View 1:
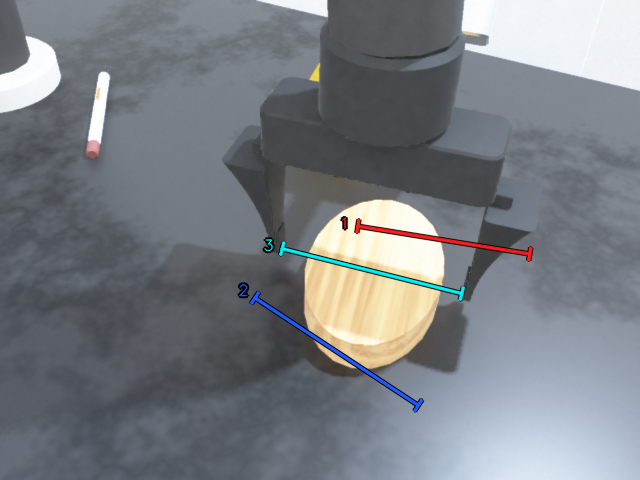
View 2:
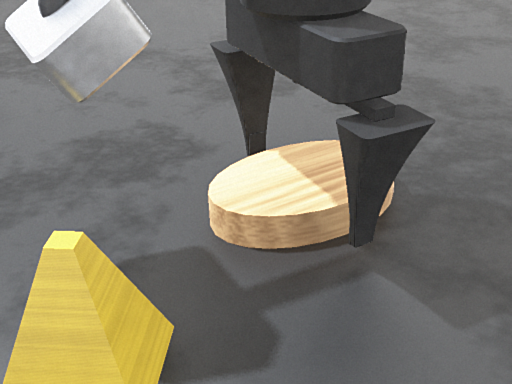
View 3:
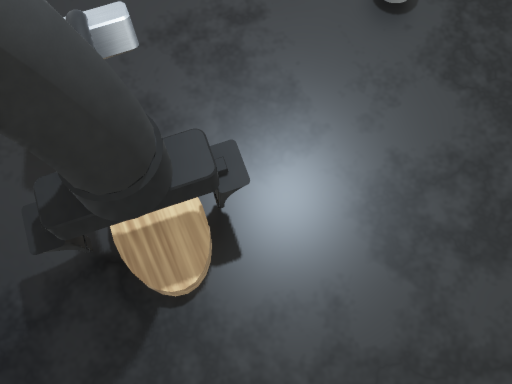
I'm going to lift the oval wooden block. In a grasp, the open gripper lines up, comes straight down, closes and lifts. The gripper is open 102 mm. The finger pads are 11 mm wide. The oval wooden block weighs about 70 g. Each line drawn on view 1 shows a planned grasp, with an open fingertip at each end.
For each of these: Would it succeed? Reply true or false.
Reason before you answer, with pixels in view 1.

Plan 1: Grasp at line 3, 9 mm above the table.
Open fingertips: (282, 248) and (461, 293)
Way in: clear.
The fingers overlap it by 10 mm from their tips.
Width at the pads: 72 mm
Once gripped, the pads press on it head-on.
Weight: about 70 g
Center of mass: (373, 276), 4 mm horizontally from the middle of where it's gripped
The pads can hold that.
Answer: true
